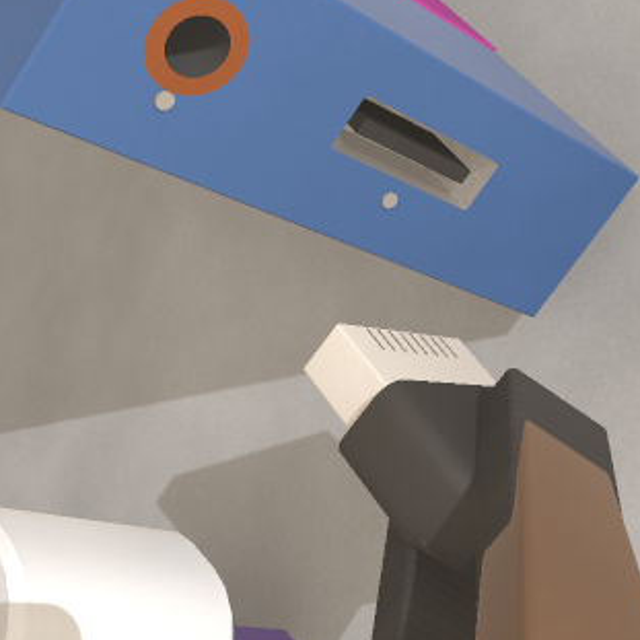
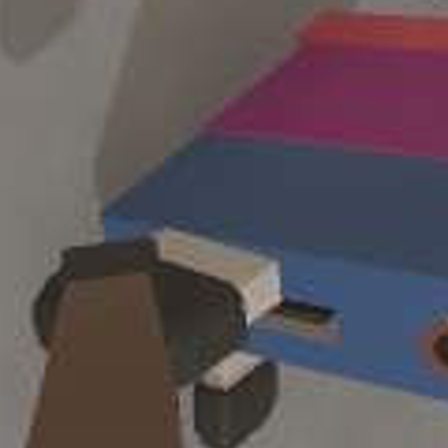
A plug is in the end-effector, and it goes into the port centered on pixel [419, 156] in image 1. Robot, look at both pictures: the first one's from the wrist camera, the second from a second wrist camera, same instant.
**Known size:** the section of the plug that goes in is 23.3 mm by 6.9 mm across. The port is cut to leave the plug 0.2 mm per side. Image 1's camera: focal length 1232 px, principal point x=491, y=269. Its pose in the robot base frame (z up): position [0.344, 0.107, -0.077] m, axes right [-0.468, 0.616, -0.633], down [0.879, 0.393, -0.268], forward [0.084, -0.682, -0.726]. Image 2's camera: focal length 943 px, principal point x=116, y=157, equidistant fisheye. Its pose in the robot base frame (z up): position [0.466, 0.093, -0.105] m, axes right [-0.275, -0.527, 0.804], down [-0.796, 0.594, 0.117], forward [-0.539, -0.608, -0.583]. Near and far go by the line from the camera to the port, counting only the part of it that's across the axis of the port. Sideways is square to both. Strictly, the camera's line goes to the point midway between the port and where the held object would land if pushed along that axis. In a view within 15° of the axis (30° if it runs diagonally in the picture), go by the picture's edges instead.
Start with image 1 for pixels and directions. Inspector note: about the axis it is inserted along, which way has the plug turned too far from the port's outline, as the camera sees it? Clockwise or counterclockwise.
counterclockwise
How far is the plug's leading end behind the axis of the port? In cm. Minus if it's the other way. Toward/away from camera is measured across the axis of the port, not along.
+0.69
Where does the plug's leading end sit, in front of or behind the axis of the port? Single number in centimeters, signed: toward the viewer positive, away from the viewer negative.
-0.69
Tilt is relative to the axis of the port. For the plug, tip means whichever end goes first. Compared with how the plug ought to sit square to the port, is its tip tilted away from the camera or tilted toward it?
Toward it
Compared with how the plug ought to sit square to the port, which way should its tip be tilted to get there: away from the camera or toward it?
Away from the camera
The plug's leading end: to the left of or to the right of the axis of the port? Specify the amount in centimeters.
left, 1.80 cm
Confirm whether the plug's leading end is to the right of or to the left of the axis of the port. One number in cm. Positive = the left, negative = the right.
+1.80
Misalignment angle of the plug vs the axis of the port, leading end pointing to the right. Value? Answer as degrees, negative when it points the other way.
-0.8
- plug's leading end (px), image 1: x=385, y=352
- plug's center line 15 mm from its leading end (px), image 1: x=460, y=444
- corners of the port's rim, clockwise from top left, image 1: x=366, y=94, x=499, y=164, x=465, y=210, x=330, y=147
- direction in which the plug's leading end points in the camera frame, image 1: [-0.59, -0.65, 0.48]
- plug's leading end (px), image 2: x=222, y=262
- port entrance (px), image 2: x=275, y=313
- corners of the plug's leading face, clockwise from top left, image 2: x=166, y=226, x=278, y=260, x=282, y=301, x=172, y=264
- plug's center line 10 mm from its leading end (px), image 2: x=177, y=289
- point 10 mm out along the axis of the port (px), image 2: x=248, y=345
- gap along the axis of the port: 1.43 cm
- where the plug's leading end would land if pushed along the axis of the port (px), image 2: x=264, y=219
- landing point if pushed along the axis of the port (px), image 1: x=332, y=282
